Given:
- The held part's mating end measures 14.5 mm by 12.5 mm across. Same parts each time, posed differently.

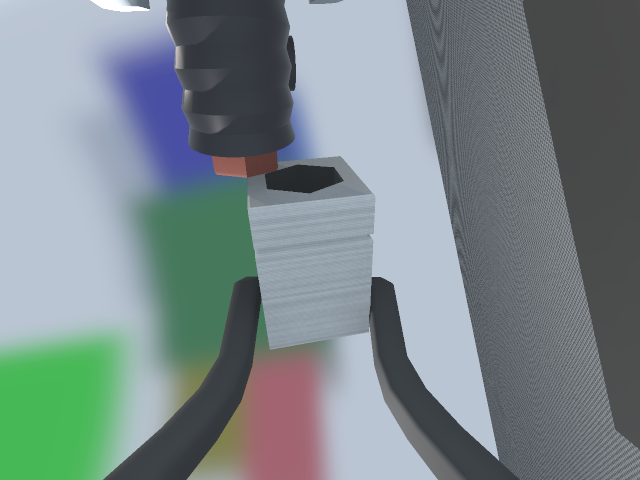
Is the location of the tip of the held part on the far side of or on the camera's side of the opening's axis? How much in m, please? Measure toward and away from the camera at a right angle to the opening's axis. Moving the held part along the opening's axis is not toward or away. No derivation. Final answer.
0.0073 m to the far side

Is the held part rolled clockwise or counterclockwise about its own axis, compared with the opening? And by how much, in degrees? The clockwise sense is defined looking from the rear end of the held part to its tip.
0.0°

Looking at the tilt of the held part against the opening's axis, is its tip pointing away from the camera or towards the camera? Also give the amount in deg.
2.4° towards

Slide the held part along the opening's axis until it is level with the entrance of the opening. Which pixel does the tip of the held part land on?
(247, 170)

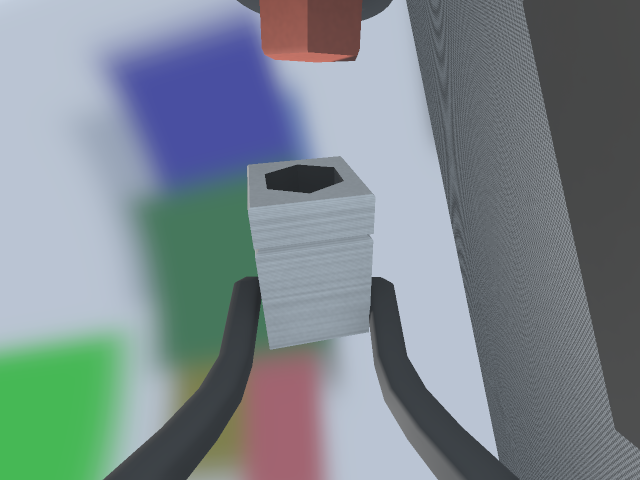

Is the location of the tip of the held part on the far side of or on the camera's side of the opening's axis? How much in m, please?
0.0108 m to the camera's side

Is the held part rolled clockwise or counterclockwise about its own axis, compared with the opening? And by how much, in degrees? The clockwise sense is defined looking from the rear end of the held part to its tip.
14.6° clockwise

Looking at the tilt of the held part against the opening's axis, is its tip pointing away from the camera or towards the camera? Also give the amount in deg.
7.0° towards

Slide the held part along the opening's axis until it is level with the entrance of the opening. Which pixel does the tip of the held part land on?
(318, 198)

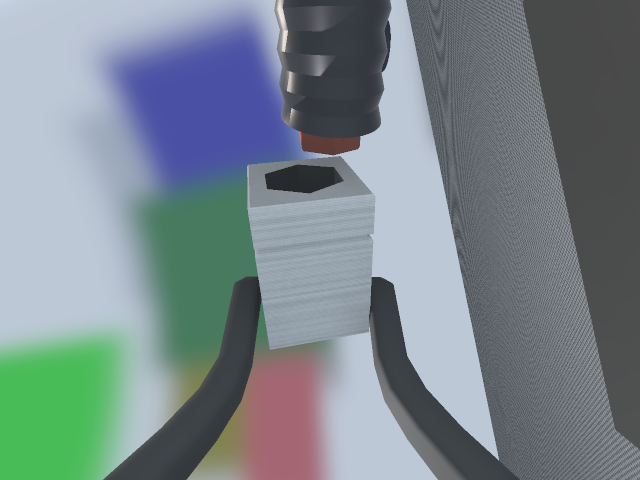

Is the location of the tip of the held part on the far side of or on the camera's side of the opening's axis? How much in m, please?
0.0122 m to the far side

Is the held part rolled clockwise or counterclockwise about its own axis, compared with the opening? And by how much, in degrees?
4.7° clockwise

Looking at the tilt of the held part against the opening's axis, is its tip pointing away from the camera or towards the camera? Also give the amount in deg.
2.2° away

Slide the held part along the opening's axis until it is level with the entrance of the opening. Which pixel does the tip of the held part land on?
(329, 157)

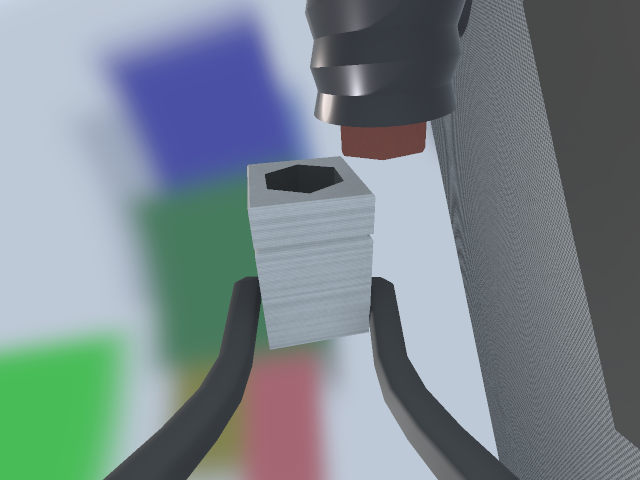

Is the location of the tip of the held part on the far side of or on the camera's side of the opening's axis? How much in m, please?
0.0080 m to the camera's side

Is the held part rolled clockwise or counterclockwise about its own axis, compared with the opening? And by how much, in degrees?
18.7° clockwise

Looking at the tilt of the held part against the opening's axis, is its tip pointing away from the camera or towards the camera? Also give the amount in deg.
2.2° towards

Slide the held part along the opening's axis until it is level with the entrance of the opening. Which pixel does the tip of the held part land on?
(379, 191)

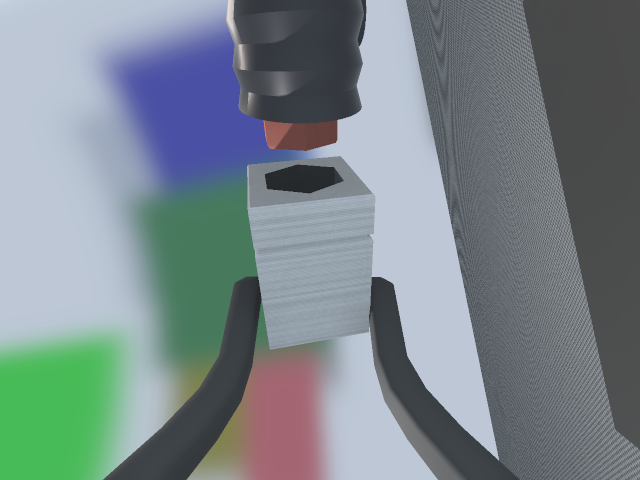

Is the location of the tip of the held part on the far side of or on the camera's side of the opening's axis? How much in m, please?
0.0000 m

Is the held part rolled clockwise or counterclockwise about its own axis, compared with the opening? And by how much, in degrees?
0.0°

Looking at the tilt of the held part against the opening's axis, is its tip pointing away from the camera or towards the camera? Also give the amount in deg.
0.0°

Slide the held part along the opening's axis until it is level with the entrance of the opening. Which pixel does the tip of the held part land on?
(302, 177)
